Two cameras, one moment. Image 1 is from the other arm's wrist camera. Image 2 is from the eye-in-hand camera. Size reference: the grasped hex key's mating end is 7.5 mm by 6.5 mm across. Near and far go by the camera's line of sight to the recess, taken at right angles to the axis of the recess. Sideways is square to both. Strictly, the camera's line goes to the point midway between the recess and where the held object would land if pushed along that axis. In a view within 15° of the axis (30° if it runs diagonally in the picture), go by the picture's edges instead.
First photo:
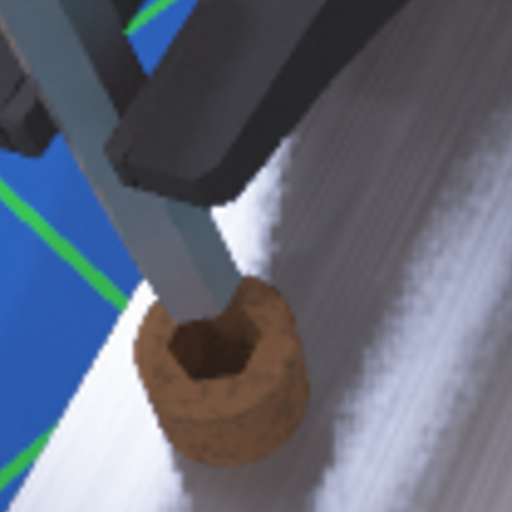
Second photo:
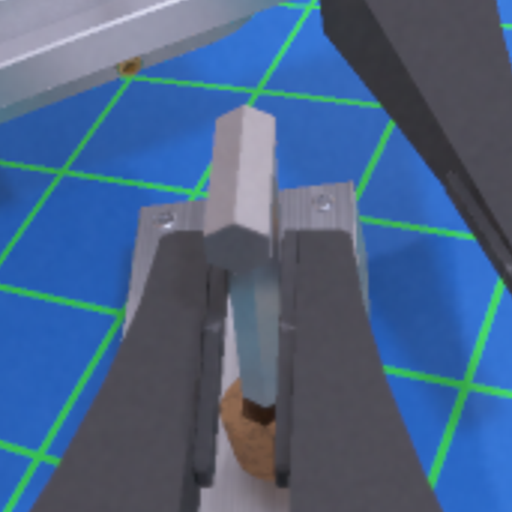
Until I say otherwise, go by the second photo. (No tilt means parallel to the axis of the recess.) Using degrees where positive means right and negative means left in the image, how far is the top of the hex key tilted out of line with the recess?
7°
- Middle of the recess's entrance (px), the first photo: (214, 340)
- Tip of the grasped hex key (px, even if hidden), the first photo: (198, 287)
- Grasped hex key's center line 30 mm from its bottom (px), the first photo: (73, 49)
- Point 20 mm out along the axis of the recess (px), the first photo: (173, 211)
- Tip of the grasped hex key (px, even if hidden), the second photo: (266, 387)
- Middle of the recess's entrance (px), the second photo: (266, 403)
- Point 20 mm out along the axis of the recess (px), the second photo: (237, 313)
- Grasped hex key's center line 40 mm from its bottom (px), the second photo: (246, 168)
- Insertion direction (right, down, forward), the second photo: [0.17, 0.68, 0.72]
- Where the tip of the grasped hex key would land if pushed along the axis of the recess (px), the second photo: (274, 410)
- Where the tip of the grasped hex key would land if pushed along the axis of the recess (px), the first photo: (209, 321)
